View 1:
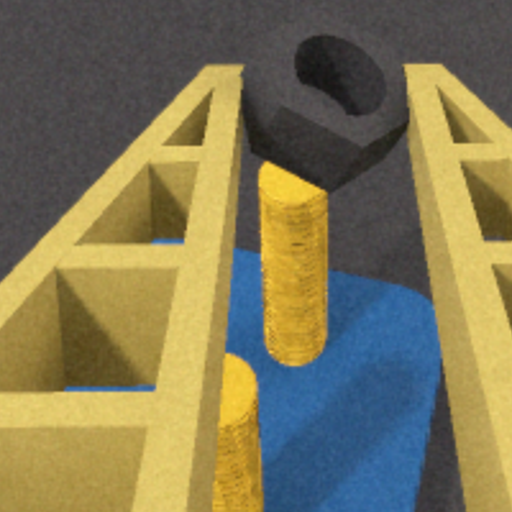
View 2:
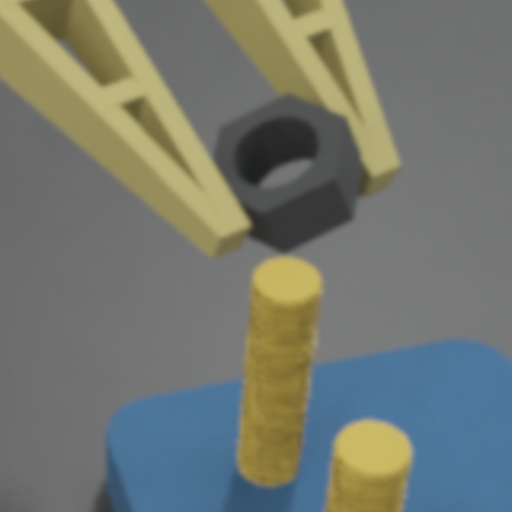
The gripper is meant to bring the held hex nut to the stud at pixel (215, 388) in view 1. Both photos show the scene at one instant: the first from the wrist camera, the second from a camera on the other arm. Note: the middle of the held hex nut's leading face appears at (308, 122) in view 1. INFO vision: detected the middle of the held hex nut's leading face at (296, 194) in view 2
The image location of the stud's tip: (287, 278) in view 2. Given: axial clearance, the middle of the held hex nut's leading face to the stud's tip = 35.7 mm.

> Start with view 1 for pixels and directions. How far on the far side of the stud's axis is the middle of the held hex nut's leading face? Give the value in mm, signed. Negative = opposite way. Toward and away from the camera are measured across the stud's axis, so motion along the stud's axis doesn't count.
15.3
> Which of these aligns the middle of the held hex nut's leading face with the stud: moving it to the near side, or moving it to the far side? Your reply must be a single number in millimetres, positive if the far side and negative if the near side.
-15.3
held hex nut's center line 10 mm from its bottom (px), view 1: (340, 75)
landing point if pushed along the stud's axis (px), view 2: (278, 365)
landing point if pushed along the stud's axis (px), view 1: (308, 287)
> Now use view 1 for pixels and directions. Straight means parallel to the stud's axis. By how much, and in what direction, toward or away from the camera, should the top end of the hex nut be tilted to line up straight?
5° away from the camera
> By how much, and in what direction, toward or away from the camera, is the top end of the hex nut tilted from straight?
5° toward the camera
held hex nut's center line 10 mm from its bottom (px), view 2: (276, 152)
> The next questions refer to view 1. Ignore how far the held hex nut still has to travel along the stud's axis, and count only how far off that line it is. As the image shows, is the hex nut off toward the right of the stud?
Yes
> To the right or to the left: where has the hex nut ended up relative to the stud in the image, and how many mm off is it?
To the right, 14.1 mm
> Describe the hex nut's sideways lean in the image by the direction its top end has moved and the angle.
Right, 23°
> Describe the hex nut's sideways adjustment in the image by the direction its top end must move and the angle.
Left, 23°
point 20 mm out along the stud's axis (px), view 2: (296, 188)
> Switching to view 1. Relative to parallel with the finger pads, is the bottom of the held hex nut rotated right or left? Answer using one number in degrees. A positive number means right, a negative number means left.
-23
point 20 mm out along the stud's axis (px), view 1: (207, 301)
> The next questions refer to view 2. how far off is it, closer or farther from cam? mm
closer, 20.8 mm
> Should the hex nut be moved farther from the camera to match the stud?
Yes
